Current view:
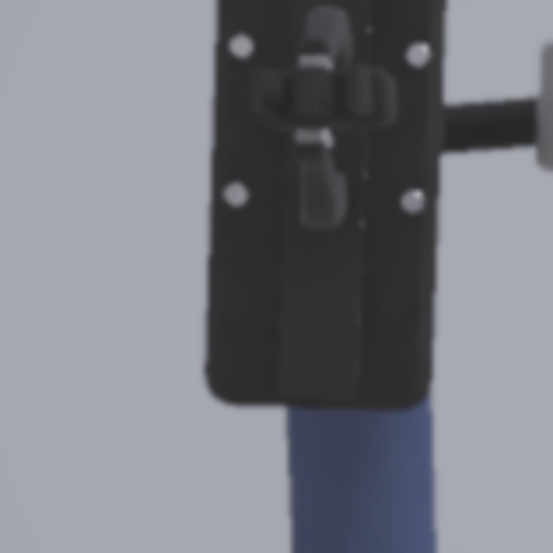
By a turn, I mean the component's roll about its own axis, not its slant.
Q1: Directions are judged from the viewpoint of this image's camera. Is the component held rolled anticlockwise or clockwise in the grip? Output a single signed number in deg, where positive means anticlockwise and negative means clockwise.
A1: 4
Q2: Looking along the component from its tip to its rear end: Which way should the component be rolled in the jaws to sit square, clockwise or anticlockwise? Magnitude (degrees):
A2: 4° clockwise
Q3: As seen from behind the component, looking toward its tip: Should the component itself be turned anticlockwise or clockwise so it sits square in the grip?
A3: Anticlockwise
